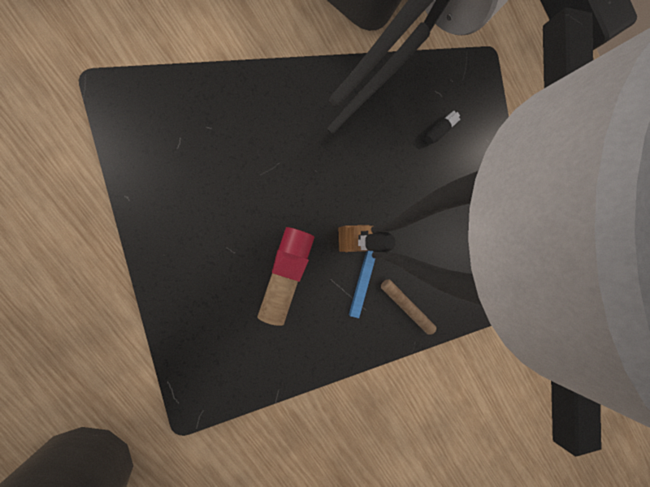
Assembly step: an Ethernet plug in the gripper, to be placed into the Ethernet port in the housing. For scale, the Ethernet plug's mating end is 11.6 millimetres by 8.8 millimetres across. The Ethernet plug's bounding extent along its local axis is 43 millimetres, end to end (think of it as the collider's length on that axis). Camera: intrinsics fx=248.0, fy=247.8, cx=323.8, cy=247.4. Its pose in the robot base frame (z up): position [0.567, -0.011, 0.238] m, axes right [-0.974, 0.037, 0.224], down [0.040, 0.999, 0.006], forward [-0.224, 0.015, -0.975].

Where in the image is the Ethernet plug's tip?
[364, 242]
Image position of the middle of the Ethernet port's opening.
[364, 237]
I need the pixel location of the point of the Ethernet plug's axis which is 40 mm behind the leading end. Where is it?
[387, 241]
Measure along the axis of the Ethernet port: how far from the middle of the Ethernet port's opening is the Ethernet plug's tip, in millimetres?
3 mm
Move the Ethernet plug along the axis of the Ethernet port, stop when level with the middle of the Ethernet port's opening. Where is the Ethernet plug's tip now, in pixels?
[363, 242]
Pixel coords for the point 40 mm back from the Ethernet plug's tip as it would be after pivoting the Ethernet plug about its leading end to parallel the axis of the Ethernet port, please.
[386, 241]
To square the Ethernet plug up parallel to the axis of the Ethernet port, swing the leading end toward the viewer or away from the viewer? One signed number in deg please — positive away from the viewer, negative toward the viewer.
1.0
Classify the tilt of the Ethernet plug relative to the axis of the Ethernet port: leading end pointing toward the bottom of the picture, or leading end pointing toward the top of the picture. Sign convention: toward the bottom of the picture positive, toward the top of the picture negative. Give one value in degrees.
-0.1
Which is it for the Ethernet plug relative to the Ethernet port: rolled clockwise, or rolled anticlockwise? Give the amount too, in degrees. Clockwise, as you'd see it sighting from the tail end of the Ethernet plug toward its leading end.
0.0°
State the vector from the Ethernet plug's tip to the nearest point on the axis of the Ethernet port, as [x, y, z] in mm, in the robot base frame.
[-1.7, -4.2, 0.0]
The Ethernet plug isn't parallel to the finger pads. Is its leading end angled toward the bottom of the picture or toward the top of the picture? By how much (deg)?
Up, 0.1°
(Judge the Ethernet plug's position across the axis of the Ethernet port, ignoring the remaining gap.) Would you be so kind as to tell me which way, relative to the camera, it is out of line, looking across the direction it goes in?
Toward the camera
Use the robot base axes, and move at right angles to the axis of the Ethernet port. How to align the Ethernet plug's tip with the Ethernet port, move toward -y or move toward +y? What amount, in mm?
-y, 4 mm
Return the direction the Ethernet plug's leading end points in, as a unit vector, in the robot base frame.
[0.02, 0.00, -1.00]
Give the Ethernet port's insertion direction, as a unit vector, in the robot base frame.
[0.00, 0.00, -1.00]
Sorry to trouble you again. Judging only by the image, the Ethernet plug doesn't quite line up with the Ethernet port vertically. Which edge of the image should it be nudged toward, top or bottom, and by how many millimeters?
Top, 4 mm
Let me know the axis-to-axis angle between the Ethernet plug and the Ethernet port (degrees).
1.0°
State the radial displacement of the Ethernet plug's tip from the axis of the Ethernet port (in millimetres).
5 mm
